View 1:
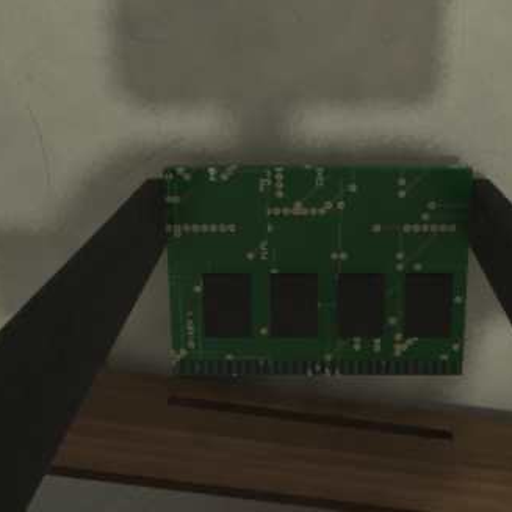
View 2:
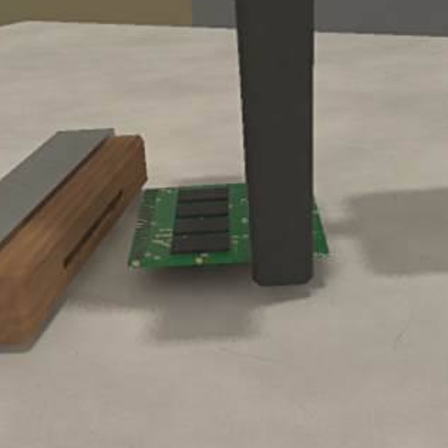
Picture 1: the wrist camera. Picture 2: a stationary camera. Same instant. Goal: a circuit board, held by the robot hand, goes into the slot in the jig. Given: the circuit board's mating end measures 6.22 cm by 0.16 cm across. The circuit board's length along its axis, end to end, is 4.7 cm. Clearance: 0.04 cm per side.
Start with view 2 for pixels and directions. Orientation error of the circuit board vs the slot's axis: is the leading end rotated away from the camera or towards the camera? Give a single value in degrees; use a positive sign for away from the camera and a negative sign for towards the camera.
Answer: -8
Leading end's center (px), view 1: [317, 373]
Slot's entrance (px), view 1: [311, 416]
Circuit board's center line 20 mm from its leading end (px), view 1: [317, 288]
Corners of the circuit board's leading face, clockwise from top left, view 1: [180, 370], [455, 370], [457, 376], [178, 376]
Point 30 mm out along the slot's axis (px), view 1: [331, 294]
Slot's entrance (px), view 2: [97, 225]
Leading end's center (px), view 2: [137, 224]
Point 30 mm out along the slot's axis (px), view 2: [209, 222]
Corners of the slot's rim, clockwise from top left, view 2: [123, 188], [124, 195], [65, 271], [64, 262]
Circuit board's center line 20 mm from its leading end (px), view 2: [213, 220]
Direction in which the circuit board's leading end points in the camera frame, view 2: [-0.99, 0.05, 0.11]
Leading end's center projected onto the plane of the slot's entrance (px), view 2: [97, 225]
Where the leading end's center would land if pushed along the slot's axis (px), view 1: [310, 416]
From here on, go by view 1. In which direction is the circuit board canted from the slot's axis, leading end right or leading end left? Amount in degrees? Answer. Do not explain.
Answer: 8° right
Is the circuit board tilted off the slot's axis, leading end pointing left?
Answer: No
